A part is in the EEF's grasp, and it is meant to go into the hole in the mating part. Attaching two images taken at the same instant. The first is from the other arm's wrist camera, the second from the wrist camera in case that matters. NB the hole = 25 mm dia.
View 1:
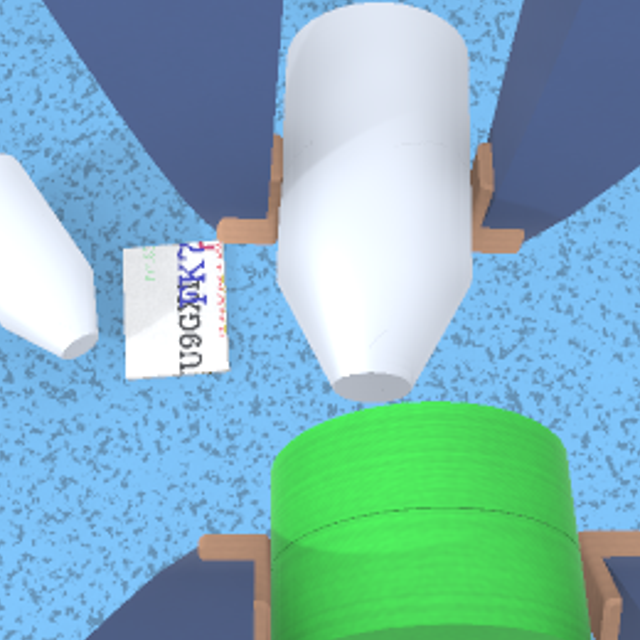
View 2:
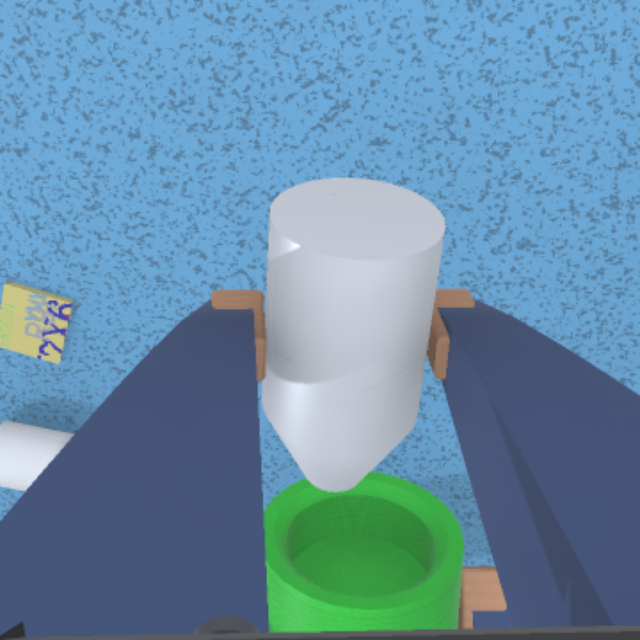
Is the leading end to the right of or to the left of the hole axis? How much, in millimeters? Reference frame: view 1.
Left, 5 mm
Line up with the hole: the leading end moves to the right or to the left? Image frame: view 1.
Right
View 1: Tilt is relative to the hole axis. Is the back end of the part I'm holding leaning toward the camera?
Yes.
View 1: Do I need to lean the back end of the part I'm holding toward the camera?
No.
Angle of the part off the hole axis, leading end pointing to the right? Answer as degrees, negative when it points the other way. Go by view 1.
-4
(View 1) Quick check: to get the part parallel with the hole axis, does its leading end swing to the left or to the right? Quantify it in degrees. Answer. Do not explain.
Right, 4 degrees
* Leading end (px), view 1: [372, 387]
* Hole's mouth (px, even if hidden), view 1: [417, 474]
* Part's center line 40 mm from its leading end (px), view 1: [376, 107]
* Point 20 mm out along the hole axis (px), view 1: [408, 328]
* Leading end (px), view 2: [332, 470]
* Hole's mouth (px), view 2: [360, 532]
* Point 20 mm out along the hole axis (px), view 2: [363, 429]
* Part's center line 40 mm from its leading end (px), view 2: [352, 259]
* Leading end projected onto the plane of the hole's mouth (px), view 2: [331, 530]
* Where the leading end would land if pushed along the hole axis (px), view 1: [376, 476]
